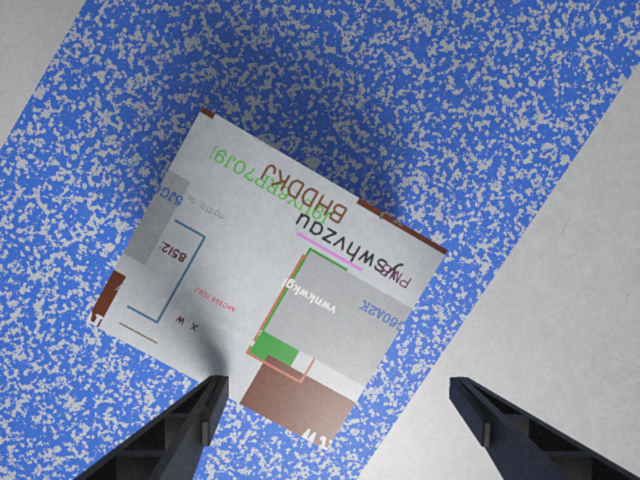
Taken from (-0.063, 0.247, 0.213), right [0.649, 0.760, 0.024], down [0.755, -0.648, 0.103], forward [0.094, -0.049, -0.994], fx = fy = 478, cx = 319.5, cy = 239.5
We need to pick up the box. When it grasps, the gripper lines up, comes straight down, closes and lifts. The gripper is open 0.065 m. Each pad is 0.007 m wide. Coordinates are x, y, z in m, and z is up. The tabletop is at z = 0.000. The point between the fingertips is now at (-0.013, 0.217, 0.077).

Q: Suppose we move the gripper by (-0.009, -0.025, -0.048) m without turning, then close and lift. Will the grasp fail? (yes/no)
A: yes

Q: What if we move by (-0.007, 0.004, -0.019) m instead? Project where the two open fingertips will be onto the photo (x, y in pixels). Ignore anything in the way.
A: (233, 341) and (427, 343)

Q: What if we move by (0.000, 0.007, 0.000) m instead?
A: (245, 372) and (465, 373)

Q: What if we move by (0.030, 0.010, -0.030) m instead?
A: (318, 393) and (496, 394)
